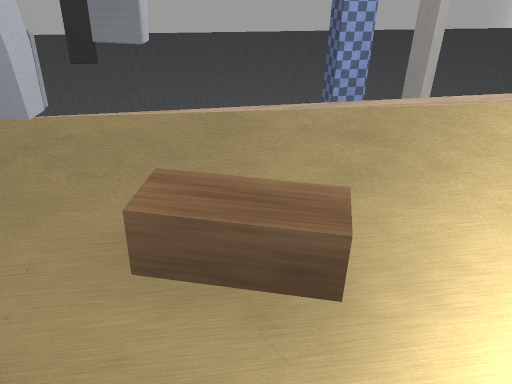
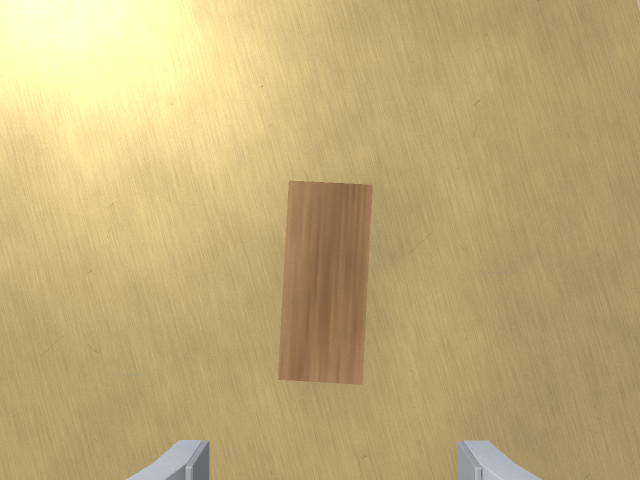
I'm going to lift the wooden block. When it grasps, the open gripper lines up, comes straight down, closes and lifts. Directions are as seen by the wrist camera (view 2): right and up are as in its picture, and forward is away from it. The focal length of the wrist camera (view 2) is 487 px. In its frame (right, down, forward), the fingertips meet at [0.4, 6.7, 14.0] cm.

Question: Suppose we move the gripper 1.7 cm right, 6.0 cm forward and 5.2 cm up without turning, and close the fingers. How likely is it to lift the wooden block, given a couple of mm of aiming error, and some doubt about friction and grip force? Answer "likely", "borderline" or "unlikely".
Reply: borderline

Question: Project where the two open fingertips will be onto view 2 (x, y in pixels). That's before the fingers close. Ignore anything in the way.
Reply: [284, 277] and [457, 275]

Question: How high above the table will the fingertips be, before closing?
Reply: 1.3 cm

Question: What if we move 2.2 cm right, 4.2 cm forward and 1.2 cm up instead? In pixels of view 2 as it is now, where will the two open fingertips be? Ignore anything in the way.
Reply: [294, 388] and [484, 387]

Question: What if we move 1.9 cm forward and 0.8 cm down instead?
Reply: [223, 469] and [440, 470]

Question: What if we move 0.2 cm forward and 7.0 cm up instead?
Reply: [211, 231] and [455, 229]

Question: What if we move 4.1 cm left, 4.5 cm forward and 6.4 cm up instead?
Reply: [127, 247] and [314, 246]

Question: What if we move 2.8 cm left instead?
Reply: [112, 473] and [358, 474]

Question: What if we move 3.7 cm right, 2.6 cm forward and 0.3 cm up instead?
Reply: [334, 429] and [543, 429]
